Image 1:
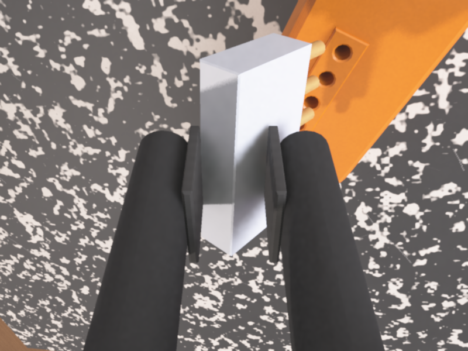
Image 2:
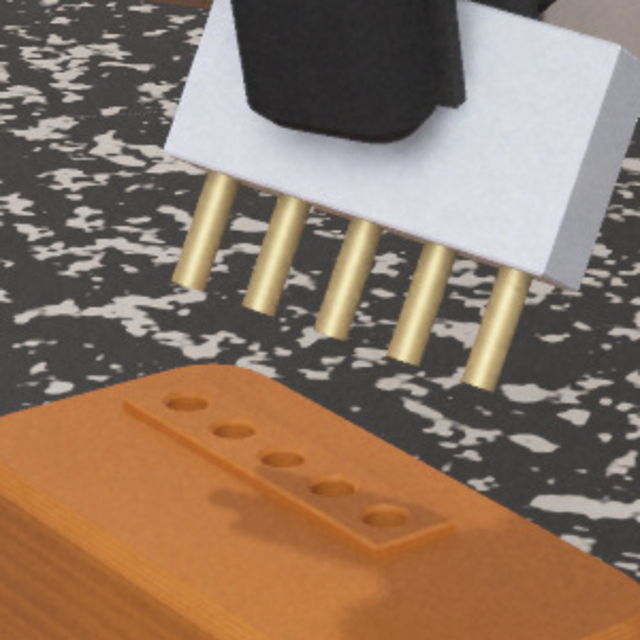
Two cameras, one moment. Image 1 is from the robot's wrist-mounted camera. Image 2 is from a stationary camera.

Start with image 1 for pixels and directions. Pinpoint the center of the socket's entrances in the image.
(311, 103)

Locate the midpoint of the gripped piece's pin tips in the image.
(308, 113)

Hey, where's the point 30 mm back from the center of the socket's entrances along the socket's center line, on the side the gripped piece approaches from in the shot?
(302, 171)

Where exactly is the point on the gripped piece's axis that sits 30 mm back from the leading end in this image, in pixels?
(226, 163)

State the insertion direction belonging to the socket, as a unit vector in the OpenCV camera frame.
[0.20, -0.62, 0.76]

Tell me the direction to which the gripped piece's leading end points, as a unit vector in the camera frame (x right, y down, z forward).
[0.65, -0.42, 0.64]

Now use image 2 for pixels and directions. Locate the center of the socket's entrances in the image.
(282, 456)

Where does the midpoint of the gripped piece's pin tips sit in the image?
(329, 335)

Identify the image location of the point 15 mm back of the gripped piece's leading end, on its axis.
(381, 183)

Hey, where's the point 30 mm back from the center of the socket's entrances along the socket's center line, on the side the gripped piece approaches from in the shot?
(281, 159)

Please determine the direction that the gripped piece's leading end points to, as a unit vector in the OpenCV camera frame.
[-0.33, 0.94, 0.04]

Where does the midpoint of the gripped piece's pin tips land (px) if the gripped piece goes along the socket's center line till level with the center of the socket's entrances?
(329, 466)

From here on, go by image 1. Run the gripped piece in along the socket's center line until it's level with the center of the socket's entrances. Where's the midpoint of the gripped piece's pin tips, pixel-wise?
(312, 86)

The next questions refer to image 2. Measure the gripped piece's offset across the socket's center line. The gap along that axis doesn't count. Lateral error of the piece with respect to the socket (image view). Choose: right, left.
Right

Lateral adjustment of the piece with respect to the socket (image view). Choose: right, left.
Left

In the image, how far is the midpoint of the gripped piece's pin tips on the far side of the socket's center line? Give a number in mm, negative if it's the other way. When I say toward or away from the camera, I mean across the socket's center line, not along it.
-2.3

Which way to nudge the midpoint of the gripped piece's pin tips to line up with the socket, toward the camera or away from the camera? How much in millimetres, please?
away, 2.3 mm

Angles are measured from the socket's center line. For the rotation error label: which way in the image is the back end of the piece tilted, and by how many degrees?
Right, 18.7°

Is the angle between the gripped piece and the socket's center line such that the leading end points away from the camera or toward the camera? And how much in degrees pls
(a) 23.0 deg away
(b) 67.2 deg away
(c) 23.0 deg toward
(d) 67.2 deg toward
c

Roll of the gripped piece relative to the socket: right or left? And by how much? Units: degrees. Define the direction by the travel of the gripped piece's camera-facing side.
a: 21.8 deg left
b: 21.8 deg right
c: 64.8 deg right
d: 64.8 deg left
b
